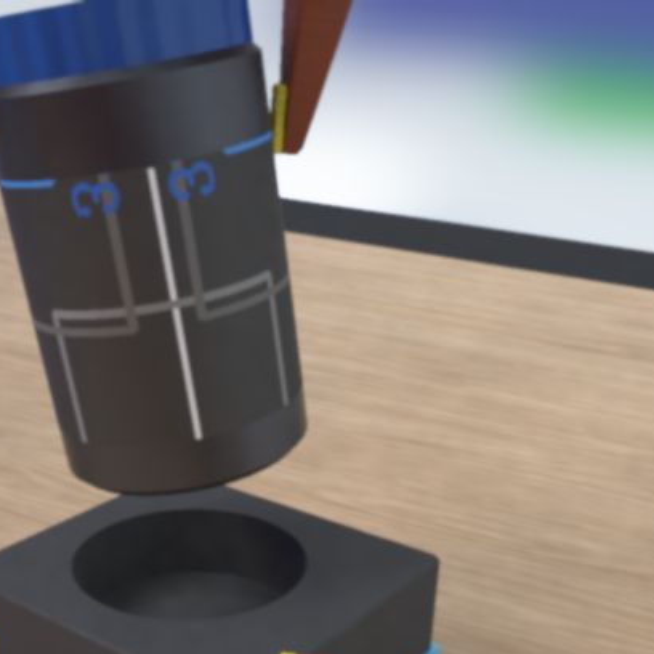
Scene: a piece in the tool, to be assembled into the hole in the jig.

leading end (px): (188, 446)
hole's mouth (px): (189, 559)
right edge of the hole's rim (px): (306, 556)
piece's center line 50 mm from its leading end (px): (152, 247)
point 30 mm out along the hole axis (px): (186, 455)
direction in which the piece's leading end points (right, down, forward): [0.15, 0.86, 0.48]
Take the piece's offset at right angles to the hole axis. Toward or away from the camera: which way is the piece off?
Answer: Away from the camera
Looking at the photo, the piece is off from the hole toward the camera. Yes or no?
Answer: No
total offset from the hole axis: 2.5 mm
